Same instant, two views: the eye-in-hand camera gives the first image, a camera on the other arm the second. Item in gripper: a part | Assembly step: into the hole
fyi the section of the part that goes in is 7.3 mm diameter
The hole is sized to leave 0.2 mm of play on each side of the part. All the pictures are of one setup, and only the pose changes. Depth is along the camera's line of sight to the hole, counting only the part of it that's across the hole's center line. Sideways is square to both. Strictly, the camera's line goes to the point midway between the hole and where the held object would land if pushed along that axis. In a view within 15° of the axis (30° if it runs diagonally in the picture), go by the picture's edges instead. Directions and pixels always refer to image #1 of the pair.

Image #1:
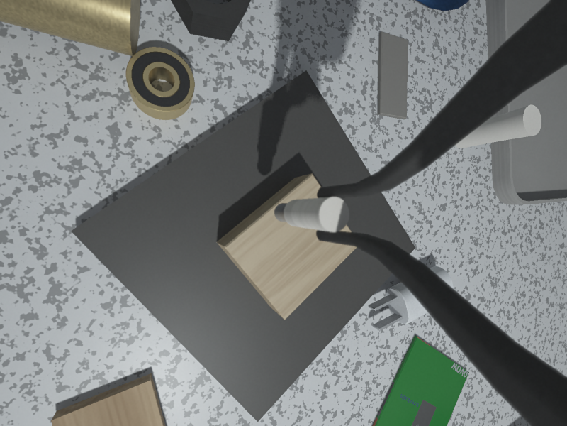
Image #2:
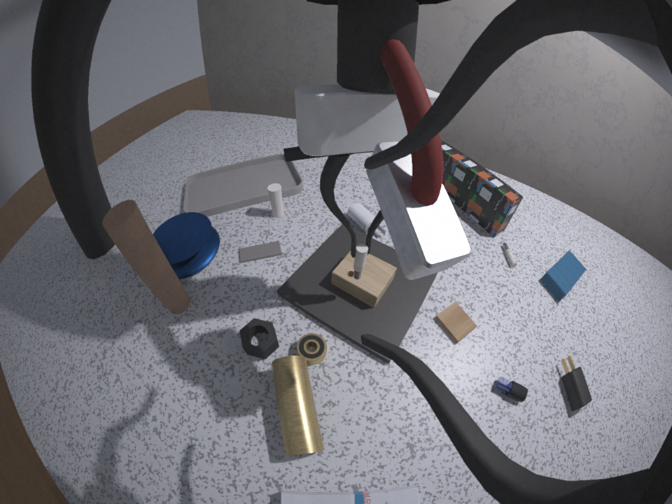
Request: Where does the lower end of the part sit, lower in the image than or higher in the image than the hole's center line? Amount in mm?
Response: 0 mm
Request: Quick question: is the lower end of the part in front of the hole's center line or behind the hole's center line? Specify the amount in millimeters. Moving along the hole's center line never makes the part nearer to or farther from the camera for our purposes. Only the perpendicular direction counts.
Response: 12 mm in front
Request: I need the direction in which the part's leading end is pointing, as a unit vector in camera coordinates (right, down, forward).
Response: [-0.38, -0.02, 0.92]

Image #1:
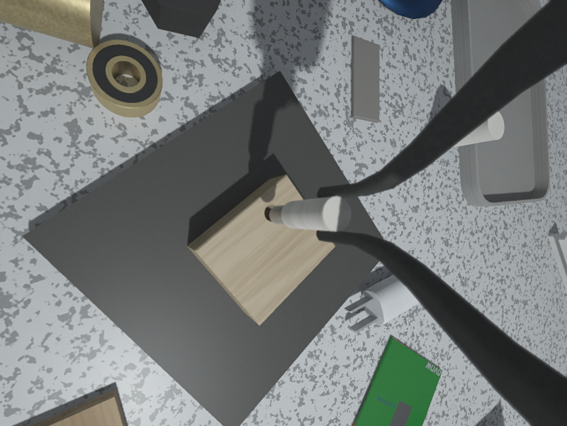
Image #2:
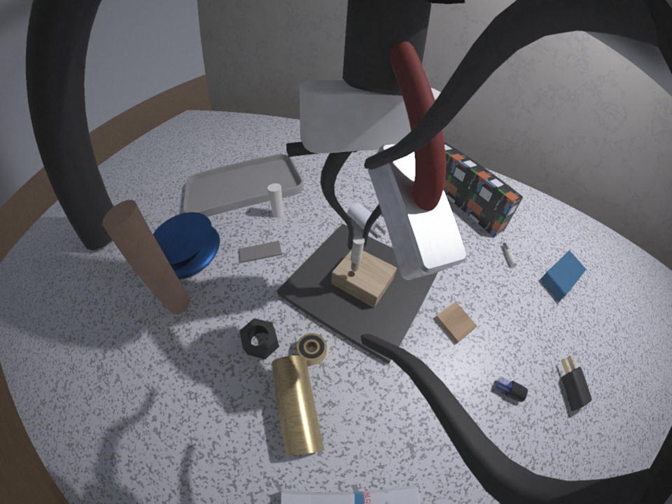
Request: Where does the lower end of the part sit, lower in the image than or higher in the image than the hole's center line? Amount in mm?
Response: 1 mm lower
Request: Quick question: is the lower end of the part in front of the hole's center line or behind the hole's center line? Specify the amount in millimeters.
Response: 4 mm in front
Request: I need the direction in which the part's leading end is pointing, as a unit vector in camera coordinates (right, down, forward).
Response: [-0.45, 0.01, 0.89]

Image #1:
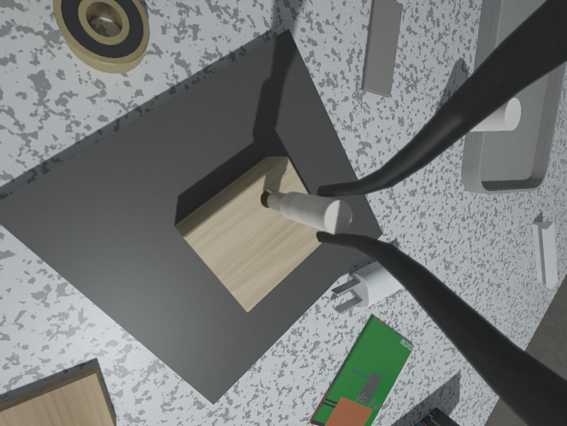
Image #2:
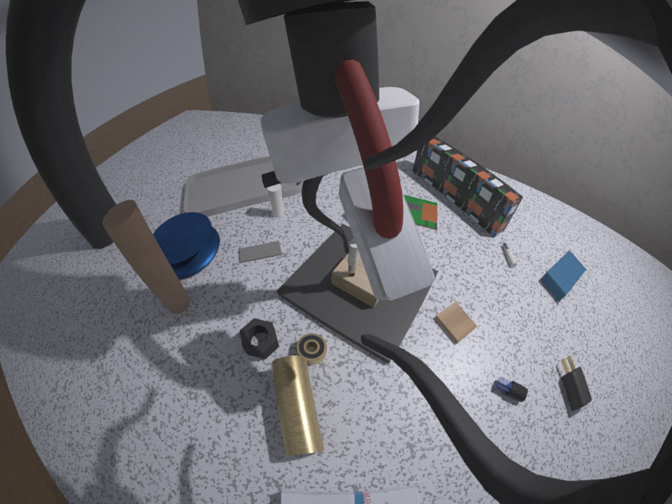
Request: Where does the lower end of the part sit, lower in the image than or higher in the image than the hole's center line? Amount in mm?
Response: 0 mm
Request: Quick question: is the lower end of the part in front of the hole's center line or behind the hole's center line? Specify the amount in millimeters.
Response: 0 mm
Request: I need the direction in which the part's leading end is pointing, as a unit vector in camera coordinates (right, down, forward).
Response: [-0.49, -0.16, 0.86]

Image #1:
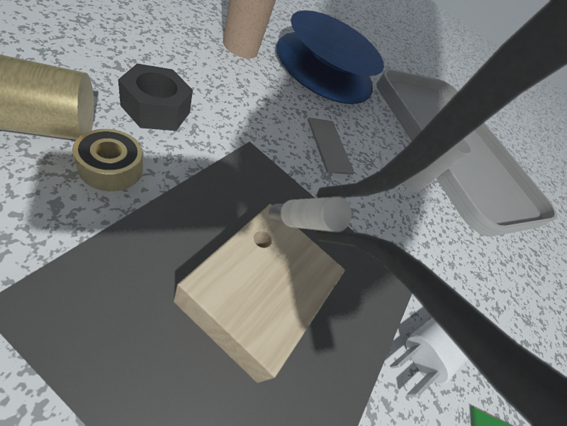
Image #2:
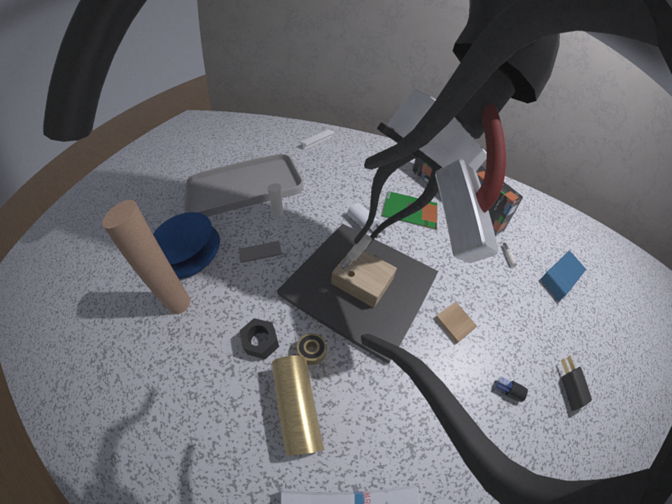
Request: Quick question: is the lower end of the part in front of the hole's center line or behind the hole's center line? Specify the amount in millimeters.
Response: 8 mm behind
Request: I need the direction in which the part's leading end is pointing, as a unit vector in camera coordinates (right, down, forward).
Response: [-0.46, -0.01, 0.89]

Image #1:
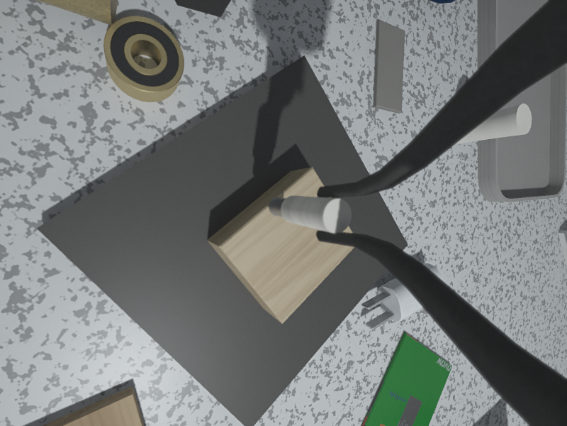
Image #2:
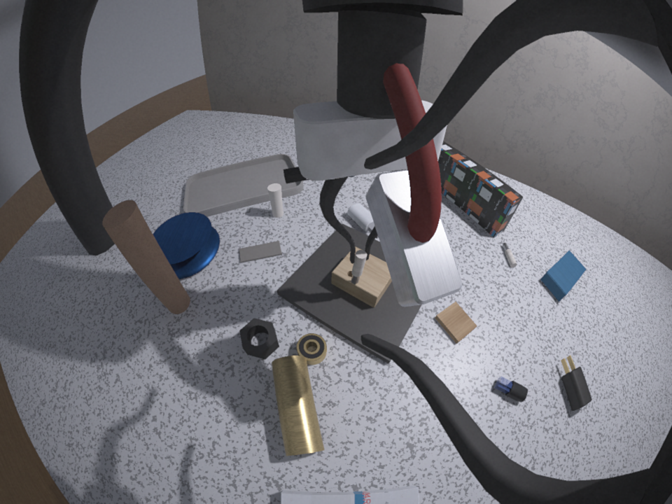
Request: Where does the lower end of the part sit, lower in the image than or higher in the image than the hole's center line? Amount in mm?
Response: 0 mm
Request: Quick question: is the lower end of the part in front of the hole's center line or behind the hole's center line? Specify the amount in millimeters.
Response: 11 mm in front
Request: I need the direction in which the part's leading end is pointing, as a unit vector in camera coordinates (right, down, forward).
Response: [-0.46, -0.09, 0.88]

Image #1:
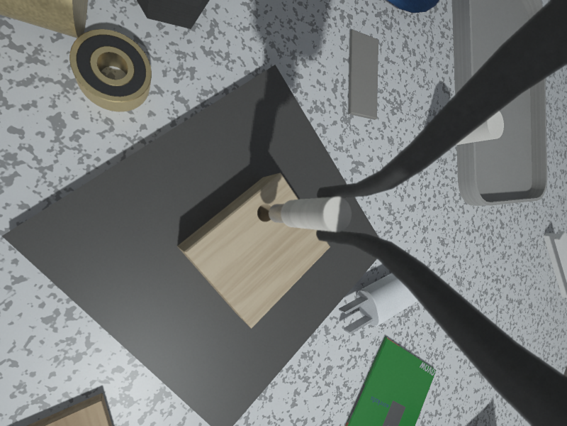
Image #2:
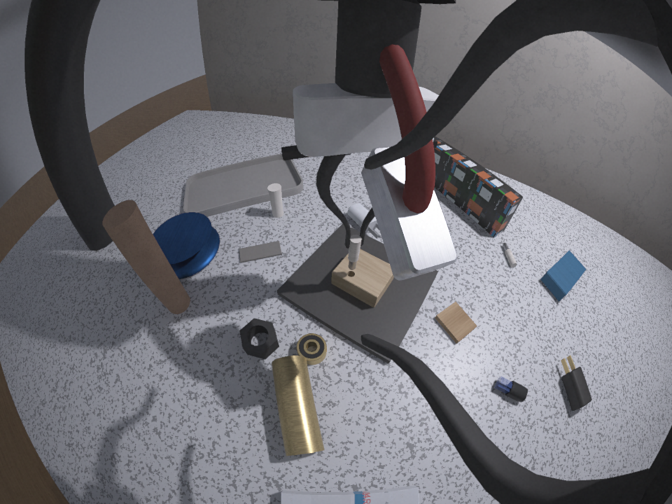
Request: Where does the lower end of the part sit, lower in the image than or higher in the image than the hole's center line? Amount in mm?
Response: 0 mm
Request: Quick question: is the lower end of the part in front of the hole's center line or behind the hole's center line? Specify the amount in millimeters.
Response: 0 mm
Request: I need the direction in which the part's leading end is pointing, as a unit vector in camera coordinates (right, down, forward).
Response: [-0.46, -0.01, 0.89]
